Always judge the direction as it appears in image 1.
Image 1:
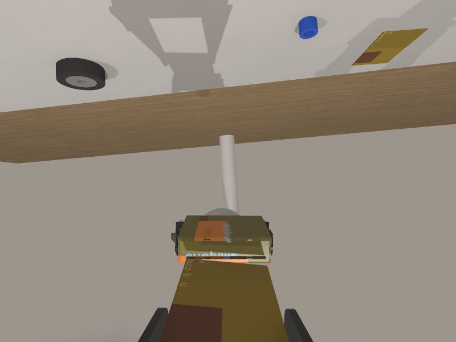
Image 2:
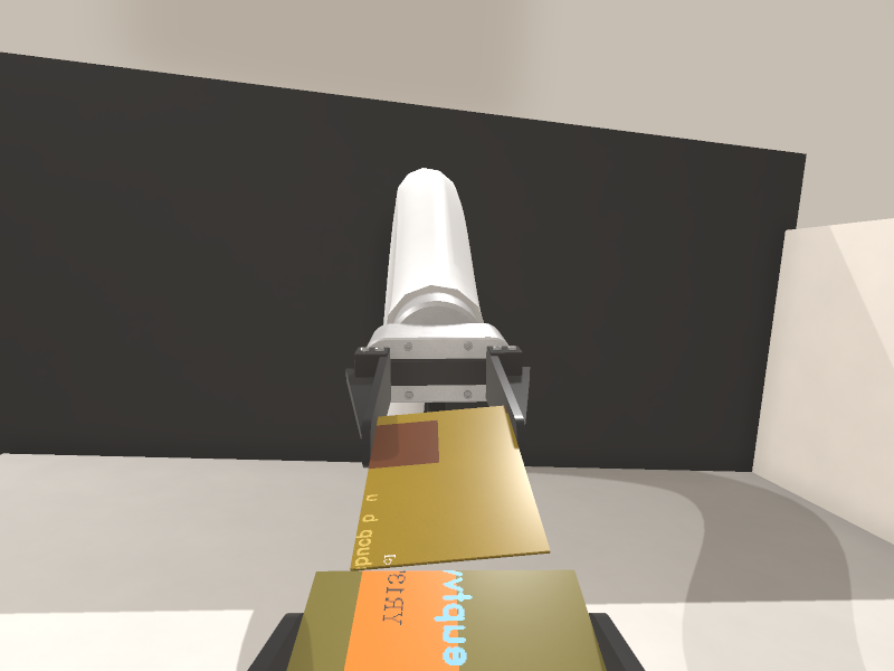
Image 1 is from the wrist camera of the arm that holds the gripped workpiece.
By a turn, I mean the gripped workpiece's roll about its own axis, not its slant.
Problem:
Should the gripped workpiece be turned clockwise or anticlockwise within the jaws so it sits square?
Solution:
anticlockwise
